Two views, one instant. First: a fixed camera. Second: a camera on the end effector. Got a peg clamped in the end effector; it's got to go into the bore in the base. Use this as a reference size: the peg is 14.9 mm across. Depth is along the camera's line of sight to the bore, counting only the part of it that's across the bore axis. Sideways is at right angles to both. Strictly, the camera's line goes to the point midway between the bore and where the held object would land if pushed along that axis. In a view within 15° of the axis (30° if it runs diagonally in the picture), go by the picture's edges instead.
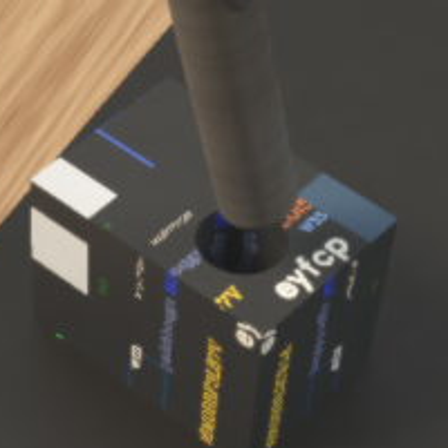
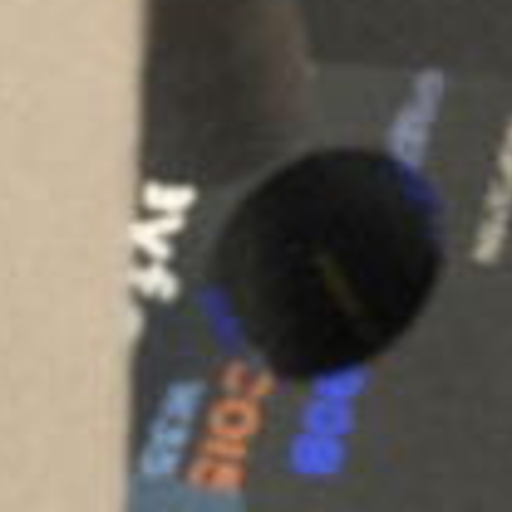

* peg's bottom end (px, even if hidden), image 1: (259, 204)
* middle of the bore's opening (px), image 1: (241, 240)
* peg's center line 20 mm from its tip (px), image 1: (242, 128)
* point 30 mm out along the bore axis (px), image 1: (255, 122)
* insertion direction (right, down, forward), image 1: [-0.02, 0.57, 0.82]
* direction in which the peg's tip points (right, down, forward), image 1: [0.21, 0.52, 0.83]
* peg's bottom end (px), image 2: (211, 125)
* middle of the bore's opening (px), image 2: (323, 258)
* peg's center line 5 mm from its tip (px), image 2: (197, 69)
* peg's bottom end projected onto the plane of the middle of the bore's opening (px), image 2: (281, 239)
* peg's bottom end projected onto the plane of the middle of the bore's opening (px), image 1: (253, 252)

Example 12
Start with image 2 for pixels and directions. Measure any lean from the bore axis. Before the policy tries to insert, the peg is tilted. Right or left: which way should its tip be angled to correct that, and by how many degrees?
Right, 14 degrees

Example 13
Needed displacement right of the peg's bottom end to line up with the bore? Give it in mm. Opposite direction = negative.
1.8

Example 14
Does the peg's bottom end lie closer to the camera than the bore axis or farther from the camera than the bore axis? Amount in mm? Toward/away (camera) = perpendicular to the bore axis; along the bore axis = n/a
3.4 mm farther

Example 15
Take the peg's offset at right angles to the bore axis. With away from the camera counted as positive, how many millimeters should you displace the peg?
-3.4 mm

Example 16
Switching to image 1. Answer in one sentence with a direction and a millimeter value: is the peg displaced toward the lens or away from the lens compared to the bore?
It is displaced 2.9 mm toward the lens.

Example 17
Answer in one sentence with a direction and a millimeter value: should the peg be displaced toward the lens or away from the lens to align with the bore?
It should be displaced 2.9 mm away from the lens.

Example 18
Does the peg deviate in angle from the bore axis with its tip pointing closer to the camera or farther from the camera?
farther

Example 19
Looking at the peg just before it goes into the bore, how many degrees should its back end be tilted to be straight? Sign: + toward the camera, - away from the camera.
-4°
